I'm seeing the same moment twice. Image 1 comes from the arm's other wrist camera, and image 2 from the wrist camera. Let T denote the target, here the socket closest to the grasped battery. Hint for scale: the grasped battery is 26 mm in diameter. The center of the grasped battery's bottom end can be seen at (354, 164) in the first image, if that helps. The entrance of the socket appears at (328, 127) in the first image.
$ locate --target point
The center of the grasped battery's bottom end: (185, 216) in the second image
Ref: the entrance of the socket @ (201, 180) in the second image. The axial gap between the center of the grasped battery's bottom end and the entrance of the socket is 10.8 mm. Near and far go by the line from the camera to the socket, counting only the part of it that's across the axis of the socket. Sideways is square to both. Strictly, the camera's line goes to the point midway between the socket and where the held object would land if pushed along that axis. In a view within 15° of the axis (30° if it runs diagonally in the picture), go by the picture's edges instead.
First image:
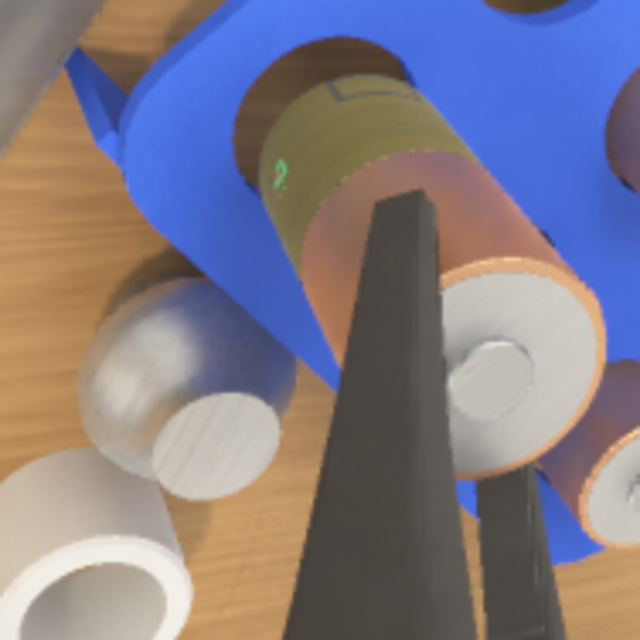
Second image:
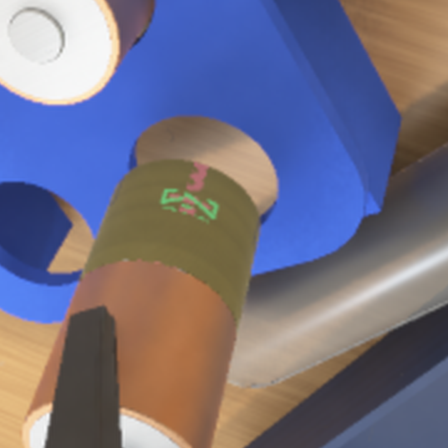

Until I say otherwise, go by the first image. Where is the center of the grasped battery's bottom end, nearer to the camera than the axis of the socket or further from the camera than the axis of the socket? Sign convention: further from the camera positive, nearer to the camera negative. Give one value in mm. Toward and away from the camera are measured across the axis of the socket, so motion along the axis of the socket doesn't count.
0

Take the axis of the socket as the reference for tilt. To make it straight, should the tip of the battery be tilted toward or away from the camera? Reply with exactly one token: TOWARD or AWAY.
TOWARD

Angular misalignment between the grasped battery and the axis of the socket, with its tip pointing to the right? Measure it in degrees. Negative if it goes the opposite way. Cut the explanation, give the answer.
+2

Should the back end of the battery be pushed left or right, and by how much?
Right, 2°
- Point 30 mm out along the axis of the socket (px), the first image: (409, 235)
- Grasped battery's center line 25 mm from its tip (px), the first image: (412, 254)
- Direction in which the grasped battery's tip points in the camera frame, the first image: [-0.28, -0.36, 0.89]
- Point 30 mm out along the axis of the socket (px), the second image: (150, 291)
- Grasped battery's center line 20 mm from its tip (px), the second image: (159, 301)
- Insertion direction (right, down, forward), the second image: [0.36, -0.62, 0.70]
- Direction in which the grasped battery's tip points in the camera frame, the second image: [0.28, -0.68, 0.68]
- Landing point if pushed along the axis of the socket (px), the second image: (201, 179)
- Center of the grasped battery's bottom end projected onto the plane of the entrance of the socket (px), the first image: (328, 129)
